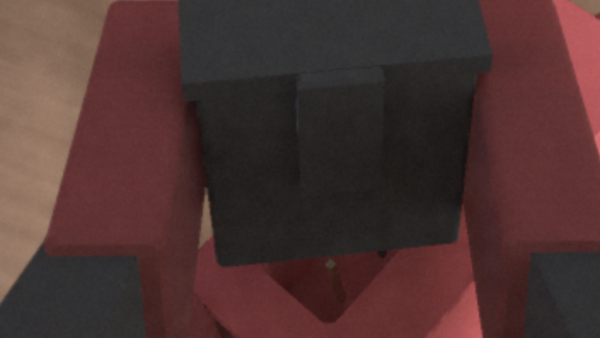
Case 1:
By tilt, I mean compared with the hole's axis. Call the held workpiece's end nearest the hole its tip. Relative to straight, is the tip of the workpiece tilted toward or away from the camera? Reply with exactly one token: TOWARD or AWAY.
TOWARD
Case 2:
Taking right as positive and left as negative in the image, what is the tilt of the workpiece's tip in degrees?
-8°
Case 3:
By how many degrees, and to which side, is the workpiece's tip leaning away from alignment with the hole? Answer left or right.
8 degrees, left
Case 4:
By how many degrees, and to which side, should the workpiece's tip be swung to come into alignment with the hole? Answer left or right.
8 degrees, right
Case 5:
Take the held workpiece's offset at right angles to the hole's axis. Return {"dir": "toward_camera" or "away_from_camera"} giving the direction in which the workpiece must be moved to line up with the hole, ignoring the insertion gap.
{"dir": "away_from_camera"}
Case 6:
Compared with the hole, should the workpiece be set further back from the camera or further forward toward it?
Further back
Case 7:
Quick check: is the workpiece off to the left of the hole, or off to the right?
It's off to the left.
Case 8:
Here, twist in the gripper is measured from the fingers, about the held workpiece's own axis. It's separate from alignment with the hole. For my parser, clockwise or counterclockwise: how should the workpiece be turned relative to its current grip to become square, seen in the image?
clockwise
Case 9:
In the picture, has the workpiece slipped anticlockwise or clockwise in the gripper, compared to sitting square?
anticlockwise
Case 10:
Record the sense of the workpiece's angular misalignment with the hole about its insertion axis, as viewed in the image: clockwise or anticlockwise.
clockwise
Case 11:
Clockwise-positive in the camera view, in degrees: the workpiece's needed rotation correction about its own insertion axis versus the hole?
-40°
